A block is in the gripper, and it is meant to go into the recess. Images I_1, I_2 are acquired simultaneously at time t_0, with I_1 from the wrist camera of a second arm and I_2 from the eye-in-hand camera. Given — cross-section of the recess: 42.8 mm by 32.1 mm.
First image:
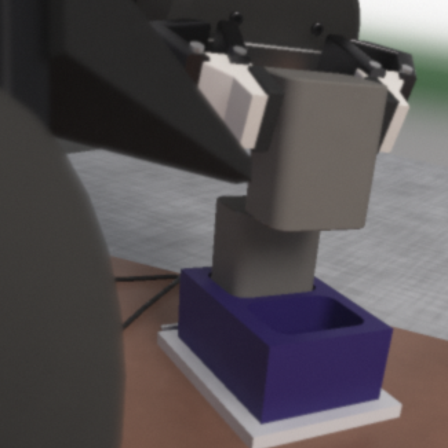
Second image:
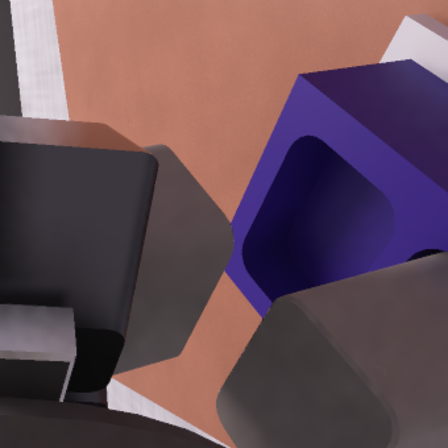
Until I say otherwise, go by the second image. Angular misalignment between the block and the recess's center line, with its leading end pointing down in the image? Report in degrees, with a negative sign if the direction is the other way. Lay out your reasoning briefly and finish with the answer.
Leading end at x=168, y=255
10 mm back along its center line: x=125, y=265
If it were straight, that would be at x=125, y=265
The difference has a component of 0.0 px up in the image
At about 5.01 px/mm, that's 0.0 / 5.01 = 0.0 mm
Its tail end leans asin(0.0 / 10) = 0° that way
Answer: 0
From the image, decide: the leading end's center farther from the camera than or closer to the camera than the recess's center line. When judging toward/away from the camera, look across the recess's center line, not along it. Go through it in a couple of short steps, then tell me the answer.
The second image: leading end at x=168, y=255, recess at x=306, y=240
The first image: leading end at x=305, y=219, recess at x=305, y=313
Let g be the gap along the axis, d the offset away from the second image's camera, and s the offset downward in the second image
s ≈ -3.8 mm
In the second image it looks 25.4 mm out along the axis: 0.73 g + 0.68 d + 0.01 s = 25.4
In the first image it looks -5.1 mm across the axis (right is positive): 1.0 d + 0.05 s = -5.1
Solving: g = 39.4 mm, d = -4.9 mm
Answer: closer
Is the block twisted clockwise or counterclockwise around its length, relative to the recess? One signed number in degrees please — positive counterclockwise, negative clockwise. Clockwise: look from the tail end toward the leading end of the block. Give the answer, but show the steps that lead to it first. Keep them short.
Across its leading end, its midline runs from x=136, y=210 to x=204, y=307
Matched to the recess, that would run from x=136, y=211 to x=205, y=305
So it's rolled about 2° clockwise
Answer: -2
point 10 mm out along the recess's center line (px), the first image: x=309, y=290
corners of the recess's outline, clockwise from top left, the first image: x=240, y=303, x=327, y=294, x=371, y=323, x=280, y=336
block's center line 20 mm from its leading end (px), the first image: x=311, y=164
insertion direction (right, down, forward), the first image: [-0.13, 0.87, 0.47]
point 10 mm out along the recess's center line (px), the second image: x=271, y=249
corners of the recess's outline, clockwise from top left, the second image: x=301, y=122, x=409, y=215, x=310, y=348, x=235, y=258
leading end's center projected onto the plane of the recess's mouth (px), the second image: x=318, y=220
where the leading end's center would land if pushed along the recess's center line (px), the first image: x=292, y=315
